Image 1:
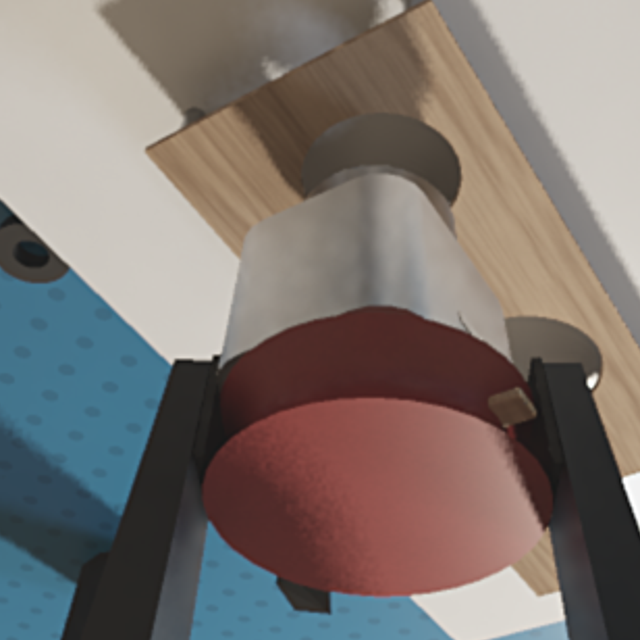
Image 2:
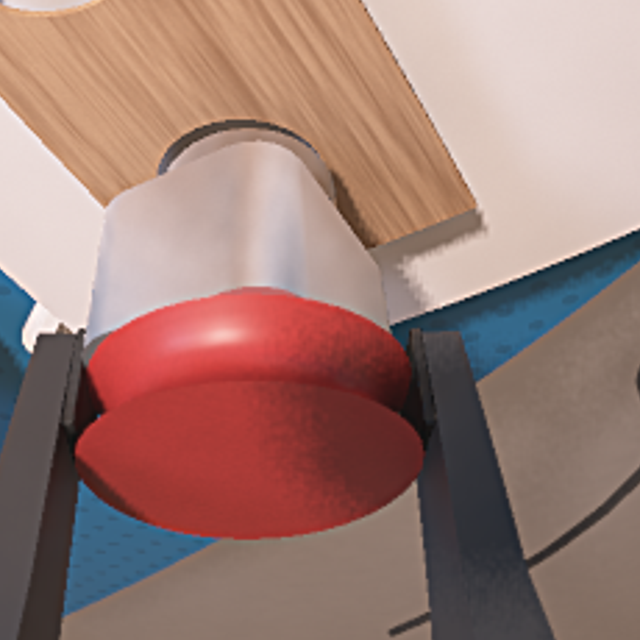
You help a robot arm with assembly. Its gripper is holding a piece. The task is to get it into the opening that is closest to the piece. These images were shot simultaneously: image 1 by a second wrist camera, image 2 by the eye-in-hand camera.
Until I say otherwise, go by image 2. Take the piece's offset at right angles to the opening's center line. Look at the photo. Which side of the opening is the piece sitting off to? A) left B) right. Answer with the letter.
B

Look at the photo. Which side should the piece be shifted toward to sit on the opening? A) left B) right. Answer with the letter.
A

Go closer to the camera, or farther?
Farther.

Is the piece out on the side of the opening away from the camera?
No

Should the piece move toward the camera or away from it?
away
